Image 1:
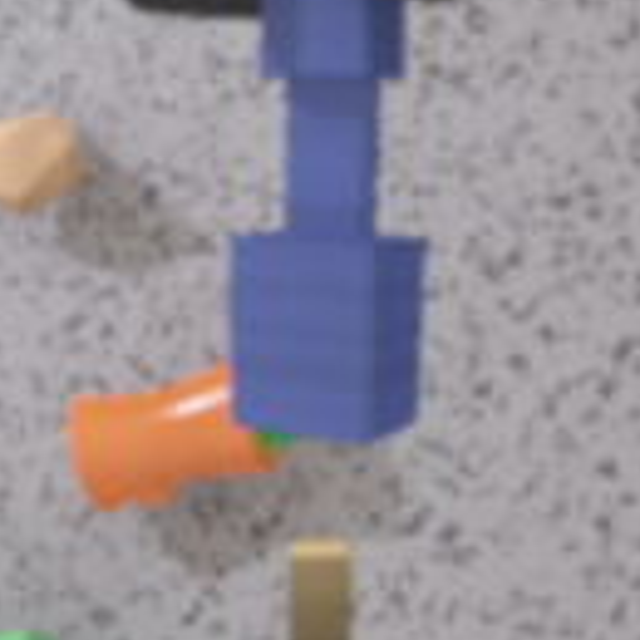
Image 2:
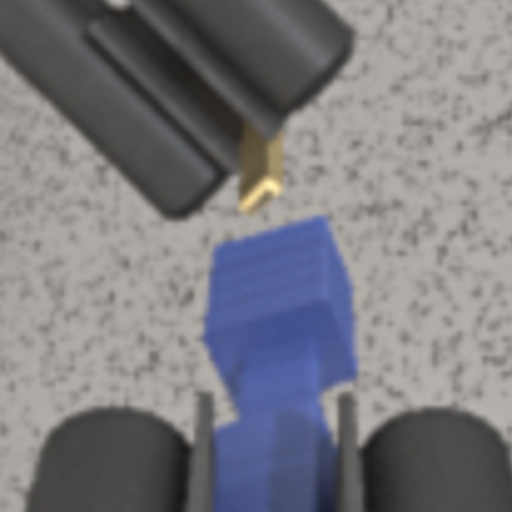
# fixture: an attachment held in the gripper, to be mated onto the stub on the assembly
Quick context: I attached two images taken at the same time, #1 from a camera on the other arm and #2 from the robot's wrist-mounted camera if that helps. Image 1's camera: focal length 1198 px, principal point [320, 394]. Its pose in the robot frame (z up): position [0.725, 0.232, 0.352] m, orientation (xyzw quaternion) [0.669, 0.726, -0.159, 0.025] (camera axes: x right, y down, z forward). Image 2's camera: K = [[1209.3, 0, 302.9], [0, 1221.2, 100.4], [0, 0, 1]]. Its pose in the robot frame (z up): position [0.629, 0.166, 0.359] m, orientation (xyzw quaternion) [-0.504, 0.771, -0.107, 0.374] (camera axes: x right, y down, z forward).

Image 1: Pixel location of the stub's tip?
[320, 541]
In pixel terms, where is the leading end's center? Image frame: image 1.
[324, 424]
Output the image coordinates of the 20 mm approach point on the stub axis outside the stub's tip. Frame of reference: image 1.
[320, 302]
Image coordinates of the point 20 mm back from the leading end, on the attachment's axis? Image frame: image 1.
[330, 186]
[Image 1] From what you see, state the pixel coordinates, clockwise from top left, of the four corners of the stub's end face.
[295, 539], [344, 539], [345, 543], [295, 543]
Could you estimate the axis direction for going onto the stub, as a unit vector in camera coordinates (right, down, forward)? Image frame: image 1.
[0.00, 0.98, 0.20]
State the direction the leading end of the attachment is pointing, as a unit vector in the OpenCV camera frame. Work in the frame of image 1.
[-0.02, 0.98, 0.20]
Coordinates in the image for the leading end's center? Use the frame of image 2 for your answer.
[283, 266]
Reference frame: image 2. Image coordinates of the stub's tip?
[260, 201]
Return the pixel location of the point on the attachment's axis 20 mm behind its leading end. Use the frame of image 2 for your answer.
[279, 383]
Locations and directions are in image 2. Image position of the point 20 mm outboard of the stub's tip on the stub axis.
[256, 300]
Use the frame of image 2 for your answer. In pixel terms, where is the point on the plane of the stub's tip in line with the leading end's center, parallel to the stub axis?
[283, 223]
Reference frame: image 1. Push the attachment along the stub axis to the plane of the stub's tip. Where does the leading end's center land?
[324, 526]
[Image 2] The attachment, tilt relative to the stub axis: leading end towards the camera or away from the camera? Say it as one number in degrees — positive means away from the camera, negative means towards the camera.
-1
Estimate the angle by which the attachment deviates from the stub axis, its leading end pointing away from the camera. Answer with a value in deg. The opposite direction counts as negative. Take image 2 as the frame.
-1
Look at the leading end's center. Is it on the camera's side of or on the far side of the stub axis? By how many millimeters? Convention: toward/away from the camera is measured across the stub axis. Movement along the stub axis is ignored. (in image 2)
3.0 mm to the far side
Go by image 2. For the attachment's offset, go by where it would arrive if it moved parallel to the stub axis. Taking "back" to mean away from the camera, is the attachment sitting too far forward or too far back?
too far back
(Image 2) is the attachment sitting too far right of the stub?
yes
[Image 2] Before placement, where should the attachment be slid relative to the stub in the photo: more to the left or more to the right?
It should be slid more to the left.
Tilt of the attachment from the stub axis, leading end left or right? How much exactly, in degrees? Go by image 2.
1 degree right
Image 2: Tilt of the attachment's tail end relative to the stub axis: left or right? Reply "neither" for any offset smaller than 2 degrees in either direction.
neither
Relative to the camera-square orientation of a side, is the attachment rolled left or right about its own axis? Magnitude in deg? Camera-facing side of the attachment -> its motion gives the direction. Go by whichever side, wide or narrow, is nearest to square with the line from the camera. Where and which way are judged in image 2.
21 degrees left
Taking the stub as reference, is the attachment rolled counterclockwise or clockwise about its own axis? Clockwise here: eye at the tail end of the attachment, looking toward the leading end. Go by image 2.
Clockwise
